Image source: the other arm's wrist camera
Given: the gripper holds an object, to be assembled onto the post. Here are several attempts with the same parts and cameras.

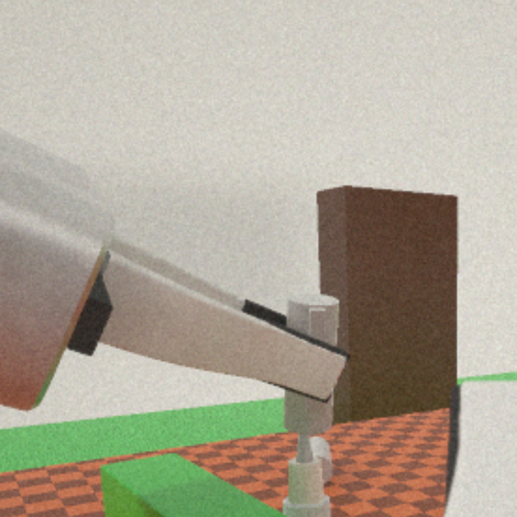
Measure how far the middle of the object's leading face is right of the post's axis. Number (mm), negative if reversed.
1.7
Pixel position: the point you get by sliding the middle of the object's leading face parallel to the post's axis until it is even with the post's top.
x=308, y=434

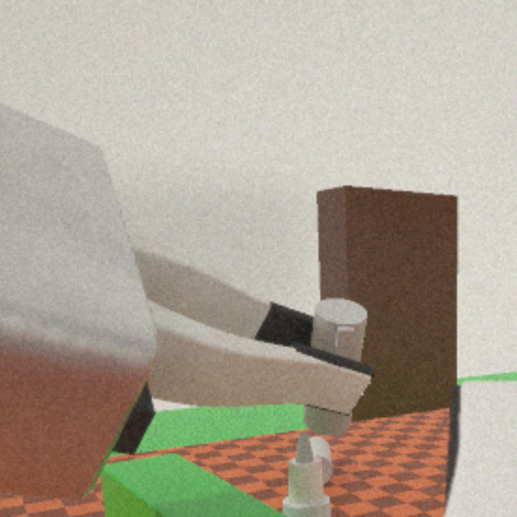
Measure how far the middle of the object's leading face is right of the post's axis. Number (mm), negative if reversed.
9.3
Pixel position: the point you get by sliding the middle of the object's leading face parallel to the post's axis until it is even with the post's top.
x=327, y=431
